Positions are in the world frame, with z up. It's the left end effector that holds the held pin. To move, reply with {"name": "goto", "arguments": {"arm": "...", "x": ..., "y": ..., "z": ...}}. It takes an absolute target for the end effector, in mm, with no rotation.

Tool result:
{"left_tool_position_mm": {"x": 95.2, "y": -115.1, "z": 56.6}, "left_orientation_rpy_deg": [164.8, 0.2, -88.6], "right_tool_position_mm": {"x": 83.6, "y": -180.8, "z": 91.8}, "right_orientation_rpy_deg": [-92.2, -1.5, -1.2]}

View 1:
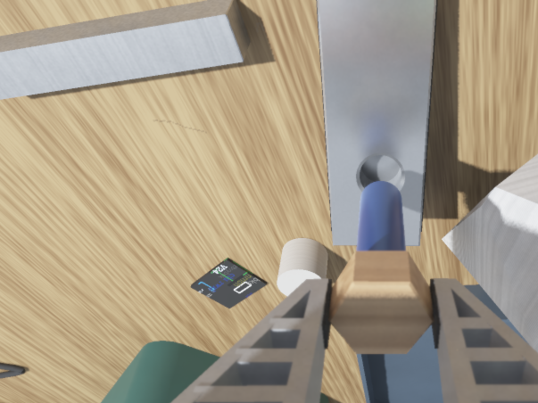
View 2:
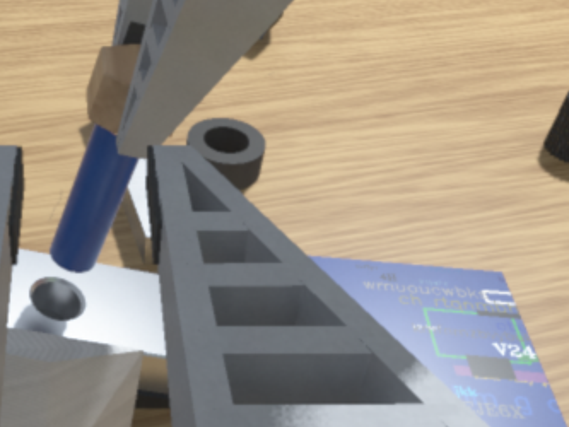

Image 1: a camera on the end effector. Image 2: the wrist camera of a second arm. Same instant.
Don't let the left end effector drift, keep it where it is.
{"name": "goto", "arguments": {"arm": "left", "x": 95.2, "y": -115.1, "z": 56.6}}
